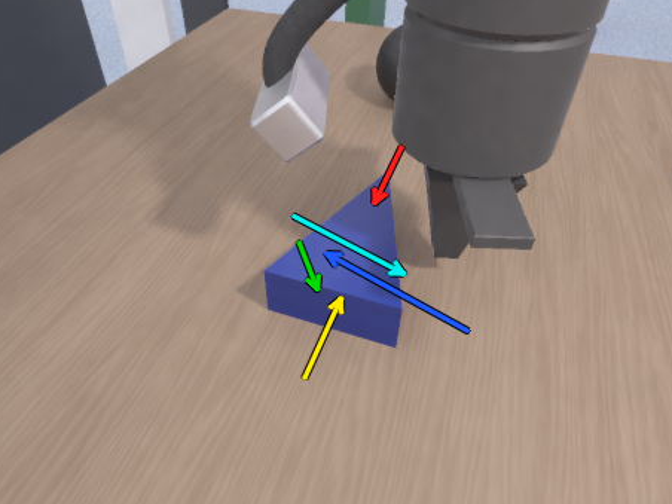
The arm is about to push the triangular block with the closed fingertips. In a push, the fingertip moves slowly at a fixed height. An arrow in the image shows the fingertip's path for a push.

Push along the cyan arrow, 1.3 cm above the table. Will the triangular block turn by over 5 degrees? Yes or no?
Yes
